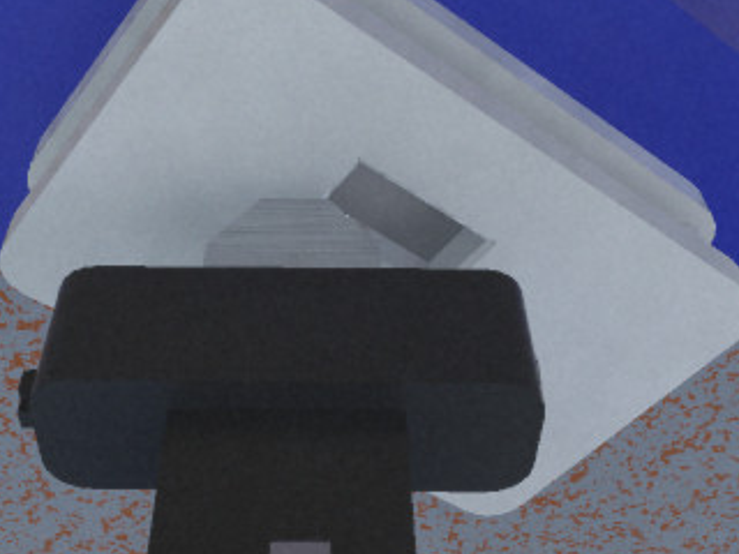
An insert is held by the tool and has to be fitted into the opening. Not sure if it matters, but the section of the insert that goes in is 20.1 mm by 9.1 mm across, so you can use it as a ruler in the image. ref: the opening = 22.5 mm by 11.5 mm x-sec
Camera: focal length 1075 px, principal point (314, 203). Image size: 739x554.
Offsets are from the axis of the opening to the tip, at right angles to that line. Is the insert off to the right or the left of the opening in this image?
The left

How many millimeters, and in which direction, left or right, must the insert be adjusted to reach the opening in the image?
13 mm, right

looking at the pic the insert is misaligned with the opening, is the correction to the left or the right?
to the right

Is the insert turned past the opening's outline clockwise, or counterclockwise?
counterclockwise

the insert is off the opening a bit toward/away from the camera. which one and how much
toward, 10 mm

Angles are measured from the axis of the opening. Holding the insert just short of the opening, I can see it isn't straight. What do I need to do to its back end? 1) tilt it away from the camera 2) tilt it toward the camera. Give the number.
2

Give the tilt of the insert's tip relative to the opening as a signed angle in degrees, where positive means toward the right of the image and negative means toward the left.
+2°

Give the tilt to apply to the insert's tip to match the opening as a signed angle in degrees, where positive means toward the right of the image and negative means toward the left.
-2°

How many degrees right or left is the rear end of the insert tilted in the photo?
2° left.
